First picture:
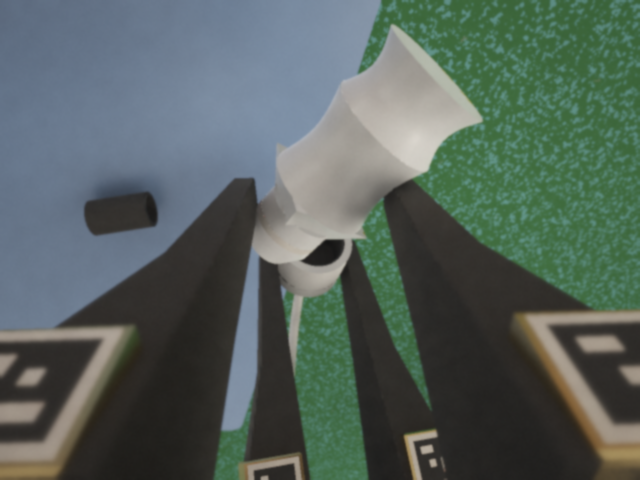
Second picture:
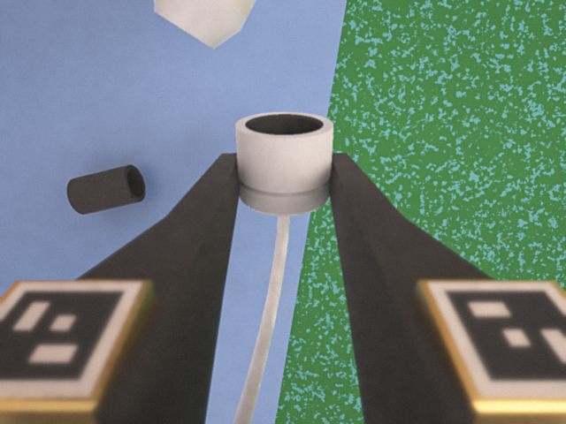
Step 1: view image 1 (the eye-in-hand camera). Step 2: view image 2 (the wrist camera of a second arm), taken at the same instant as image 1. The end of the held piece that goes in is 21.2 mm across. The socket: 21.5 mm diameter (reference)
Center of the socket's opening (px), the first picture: [315, 240]
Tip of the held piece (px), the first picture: [268, 244]
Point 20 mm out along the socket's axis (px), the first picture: [326, 211]
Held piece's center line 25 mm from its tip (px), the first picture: [320, 192]
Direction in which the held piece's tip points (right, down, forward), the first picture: [-0.64, 0.59, 0.50]
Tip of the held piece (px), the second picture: [185, 31]
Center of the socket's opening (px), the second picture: [284, 123]
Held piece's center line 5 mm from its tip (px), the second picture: [195, 10]
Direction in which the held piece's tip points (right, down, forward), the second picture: [-0.52, 0.82, 0.26]
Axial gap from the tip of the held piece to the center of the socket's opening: 25.4 mm
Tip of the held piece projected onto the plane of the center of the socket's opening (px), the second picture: [197, 139]
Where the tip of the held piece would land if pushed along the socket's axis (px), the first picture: [261, 279]

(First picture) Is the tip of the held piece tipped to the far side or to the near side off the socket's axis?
Near side

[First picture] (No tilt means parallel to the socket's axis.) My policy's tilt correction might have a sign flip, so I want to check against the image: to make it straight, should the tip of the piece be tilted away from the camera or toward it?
The tip should be tilted away from the camera.

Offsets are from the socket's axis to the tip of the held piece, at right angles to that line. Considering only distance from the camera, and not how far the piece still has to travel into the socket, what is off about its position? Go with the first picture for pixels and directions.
It is too close to the camera

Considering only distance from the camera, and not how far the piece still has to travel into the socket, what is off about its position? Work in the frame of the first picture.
It is too close to the camera

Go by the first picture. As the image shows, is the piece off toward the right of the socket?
No

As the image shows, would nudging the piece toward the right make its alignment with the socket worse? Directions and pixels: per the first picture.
No

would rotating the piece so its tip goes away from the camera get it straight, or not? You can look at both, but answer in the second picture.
yes

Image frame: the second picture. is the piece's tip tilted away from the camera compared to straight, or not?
no
